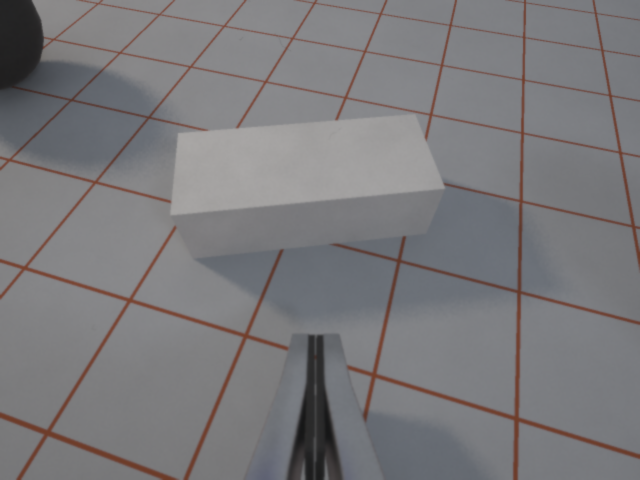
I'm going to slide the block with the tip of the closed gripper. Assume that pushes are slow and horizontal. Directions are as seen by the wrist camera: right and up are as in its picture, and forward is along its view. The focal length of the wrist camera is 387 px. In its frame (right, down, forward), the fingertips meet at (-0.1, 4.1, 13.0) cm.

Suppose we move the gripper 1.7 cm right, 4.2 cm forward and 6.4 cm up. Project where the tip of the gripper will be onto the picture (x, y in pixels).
(355, 187)

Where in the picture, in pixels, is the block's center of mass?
(306, 185)

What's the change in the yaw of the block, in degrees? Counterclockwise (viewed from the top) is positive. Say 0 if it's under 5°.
26
